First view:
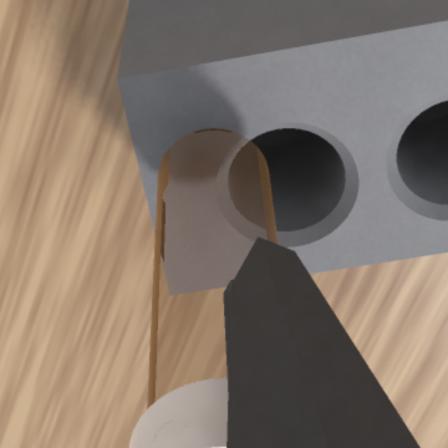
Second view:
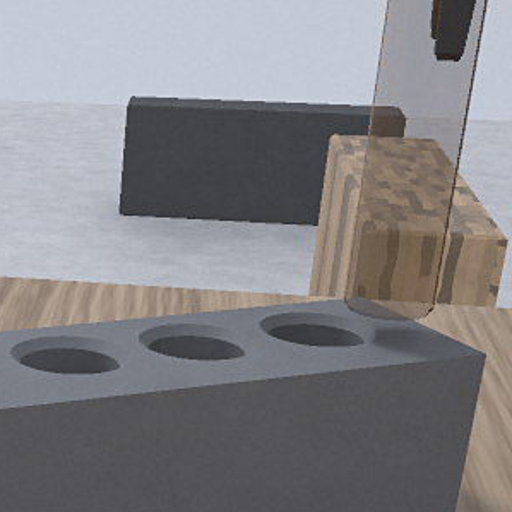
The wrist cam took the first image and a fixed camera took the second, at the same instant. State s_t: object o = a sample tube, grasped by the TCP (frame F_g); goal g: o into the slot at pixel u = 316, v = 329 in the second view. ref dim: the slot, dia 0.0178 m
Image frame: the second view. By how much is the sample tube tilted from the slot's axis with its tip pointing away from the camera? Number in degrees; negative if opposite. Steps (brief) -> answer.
If it were straight, the sample tube would be seen about 74° from end-on
It's seen about 73° from end-on
Its tail end leans 74 - 73 = 1° nearer to the camera, so its tip points further from the camera
=> 1
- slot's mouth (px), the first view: [287, 186]
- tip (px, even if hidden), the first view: [213, 175]
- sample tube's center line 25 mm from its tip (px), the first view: [217, 268]
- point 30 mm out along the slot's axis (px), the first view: [302, 301]
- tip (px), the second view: [387, 308]
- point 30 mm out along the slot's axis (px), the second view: [339, 168]
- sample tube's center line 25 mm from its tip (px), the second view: [409, 172]
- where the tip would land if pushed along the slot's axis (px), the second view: [383, 334]
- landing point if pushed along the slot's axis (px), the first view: [212, 159]
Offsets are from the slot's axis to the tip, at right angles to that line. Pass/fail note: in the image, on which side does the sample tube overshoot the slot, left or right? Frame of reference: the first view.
Left
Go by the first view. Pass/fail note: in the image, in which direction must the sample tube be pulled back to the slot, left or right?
Right
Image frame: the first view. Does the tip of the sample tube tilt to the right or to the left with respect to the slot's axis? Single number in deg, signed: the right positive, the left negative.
-1
